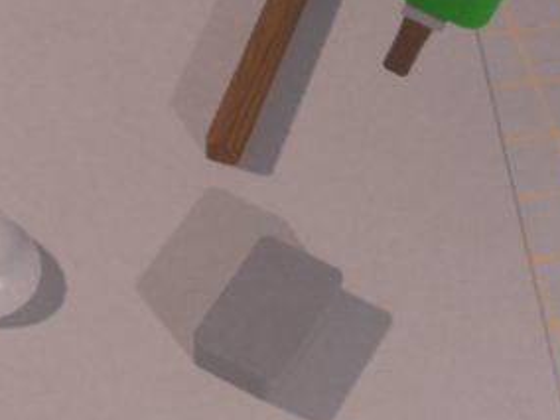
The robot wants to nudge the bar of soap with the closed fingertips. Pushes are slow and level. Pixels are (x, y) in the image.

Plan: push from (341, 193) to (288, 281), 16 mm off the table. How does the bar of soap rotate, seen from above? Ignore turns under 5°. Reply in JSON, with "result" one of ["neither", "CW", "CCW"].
{"result": "neither"}

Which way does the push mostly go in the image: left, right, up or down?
down
